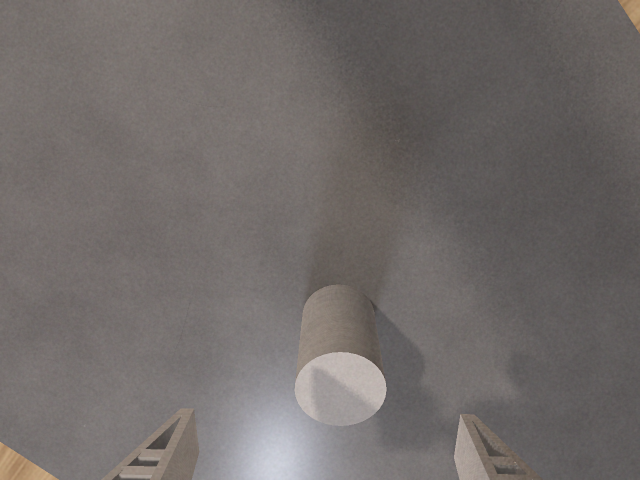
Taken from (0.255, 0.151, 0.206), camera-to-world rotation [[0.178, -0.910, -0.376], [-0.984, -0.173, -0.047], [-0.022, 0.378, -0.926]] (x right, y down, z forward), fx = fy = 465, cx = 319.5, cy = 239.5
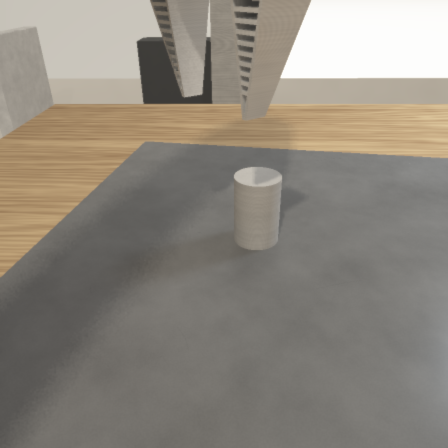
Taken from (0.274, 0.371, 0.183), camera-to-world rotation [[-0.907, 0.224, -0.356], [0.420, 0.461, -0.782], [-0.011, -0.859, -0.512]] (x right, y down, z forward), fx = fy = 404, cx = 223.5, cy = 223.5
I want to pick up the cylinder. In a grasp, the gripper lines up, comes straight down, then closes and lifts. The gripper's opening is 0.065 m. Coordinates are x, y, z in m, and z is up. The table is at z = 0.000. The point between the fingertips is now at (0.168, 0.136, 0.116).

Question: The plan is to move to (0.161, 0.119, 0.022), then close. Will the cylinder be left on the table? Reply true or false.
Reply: true

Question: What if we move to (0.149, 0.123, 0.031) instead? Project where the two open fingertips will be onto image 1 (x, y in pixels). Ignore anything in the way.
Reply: (274, 320) and (423, 323)

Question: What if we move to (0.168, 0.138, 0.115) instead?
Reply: (190, 425) and (447, 430)
